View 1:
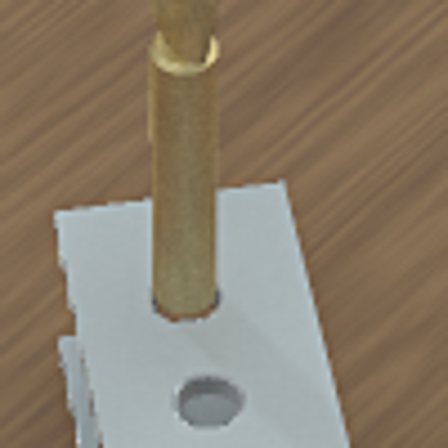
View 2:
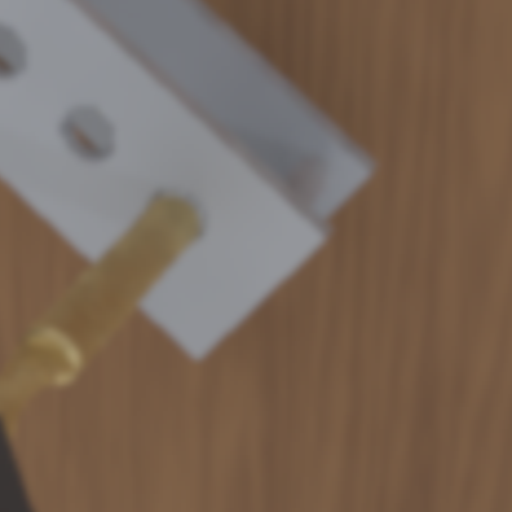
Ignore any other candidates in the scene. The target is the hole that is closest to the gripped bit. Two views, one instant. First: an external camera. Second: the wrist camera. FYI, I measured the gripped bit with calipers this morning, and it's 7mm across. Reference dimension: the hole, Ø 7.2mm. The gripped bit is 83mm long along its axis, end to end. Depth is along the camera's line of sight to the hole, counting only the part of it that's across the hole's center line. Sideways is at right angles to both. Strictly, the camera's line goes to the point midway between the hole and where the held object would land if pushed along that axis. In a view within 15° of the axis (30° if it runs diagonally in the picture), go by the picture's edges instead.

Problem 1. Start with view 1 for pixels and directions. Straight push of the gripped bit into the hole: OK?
Yes. It's lined up and straight, so push it straight in.

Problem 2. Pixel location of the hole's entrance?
x=185, y=296

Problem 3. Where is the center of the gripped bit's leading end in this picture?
x=184, y=294

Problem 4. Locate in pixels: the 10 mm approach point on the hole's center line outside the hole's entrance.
x=185, y=233

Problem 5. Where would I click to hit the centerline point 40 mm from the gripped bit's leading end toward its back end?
x=184, y=26

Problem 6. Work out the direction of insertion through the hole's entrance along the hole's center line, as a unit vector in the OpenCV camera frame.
[0.02, 0.53, 0.85]

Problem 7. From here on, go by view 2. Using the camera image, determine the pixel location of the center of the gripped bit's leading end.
x=176, y=218

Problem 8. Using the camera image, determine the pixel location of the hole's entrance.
x=176, y=217

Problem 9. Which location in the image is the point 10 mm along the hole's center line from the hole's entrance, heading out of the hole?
x=145, y=250

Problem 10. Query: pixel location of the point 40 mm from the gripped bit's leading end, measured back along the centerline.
x=35, y=370

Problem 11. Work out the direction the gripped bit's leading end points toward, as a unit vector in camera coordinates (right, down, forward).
[0.42, -0.36, 0.83]

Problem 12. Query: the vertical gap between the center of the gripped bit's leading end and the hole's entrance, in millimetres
0 mm

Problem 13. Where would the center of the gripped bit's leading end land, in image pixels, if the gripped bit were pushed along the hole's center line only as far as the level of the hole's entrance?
x=176, y=217

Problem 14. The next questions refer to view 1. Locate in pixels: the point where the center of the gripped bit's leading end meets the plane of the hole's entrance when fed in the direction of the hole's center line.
x=184, y=295
